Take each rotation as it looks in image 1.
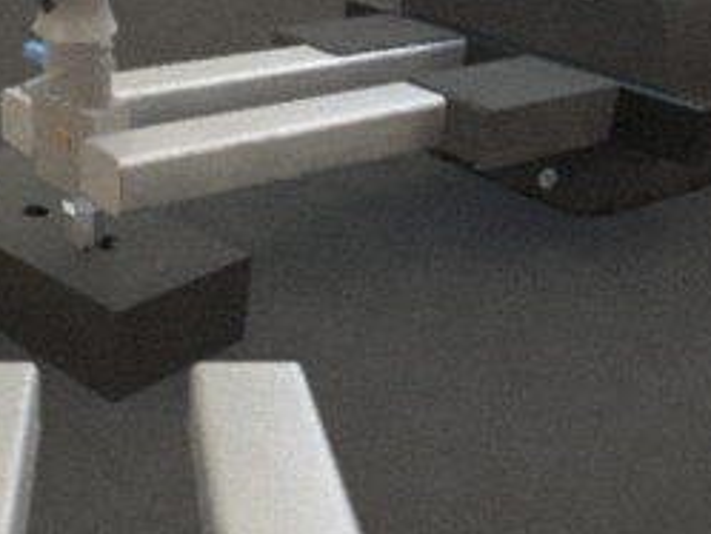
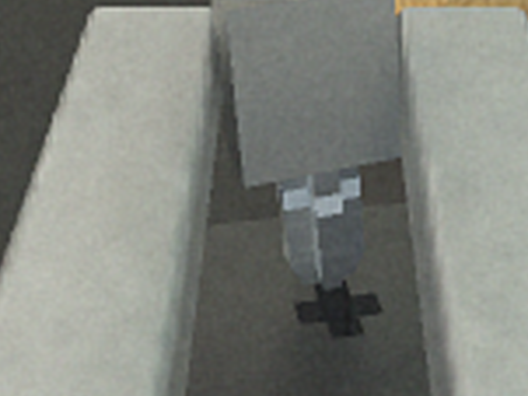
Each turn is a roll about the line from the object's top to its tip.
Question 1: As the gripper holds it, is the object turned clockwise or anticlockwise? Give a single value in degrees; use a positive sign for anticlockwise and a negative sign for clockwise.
14
